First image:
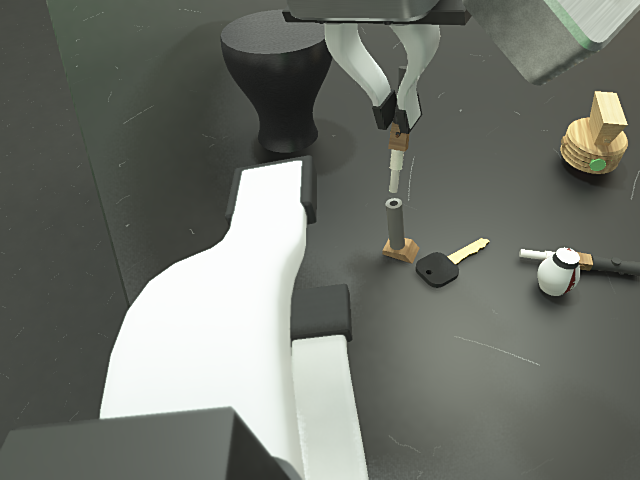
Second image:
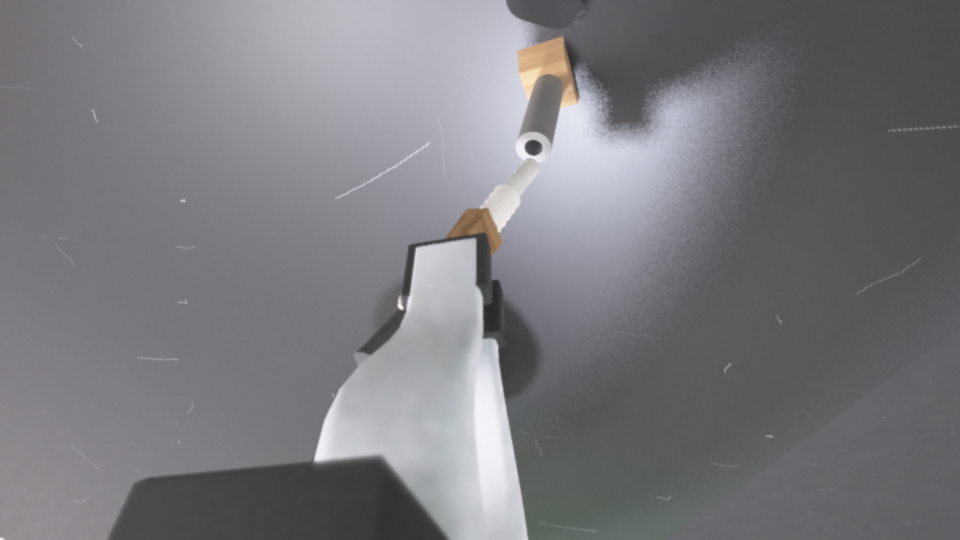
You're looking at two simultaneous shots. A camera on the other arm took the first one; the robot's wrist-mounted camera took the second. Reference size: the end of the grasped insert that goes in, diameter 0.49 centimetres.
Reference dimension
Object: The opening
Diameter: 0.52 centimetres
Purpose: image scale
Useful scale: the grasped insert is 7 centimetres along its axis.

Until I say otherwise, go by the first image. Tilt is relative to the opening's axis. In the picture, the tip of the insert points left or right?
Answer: left
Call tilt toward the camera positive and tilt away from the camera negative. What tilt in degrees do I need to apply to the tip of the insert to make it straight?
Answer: -12°
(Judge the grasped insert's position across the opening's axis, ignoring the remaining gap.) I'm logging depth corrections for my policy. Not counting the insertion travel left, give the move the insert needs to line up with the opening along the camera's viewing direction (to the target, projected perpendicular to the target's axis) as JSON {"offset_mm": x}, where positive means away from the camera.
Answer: {"offset_mm": 1}
